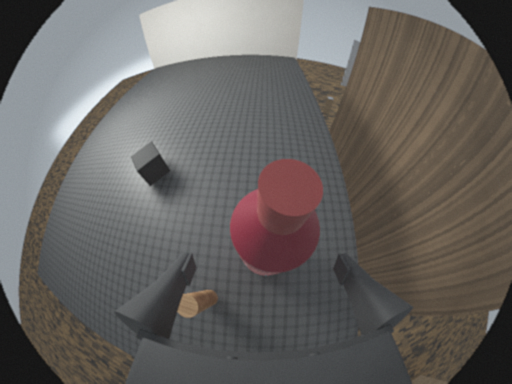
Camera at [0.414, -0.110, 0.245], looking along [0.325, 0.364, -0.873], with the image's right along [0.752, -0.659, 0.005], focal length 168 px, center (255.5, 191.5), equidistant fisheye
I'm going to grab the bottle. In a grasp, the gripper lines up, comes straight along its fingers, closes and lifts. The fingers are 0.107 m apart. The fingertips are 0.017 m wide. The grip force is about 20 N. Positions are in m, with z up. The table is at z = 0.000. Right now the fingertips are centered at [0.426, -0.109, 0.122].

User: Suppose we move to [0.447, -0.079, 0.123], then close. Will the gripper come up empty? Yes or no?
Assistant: No
